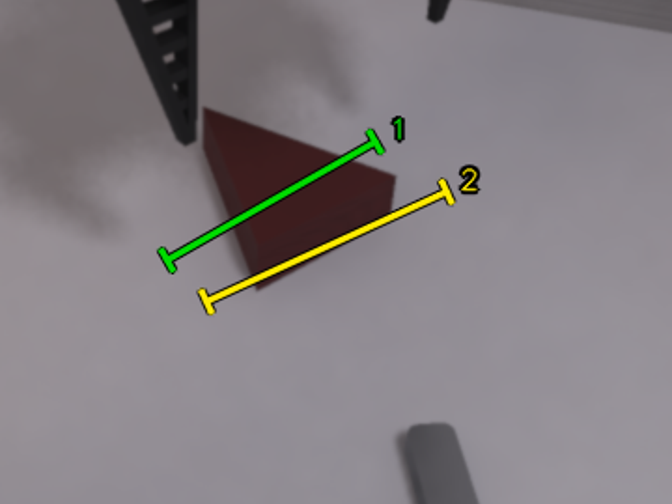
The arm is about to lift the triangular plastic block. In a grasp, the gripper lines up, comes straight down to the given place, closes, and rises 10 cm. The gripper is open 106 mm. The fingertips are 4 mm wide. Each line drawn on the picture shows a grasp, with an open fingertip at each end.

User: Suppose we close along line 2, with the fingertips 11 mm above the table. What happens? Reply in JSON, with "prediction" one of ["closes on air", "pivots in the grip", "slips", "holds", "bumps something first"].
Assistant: {"prediction": "closes on air"}
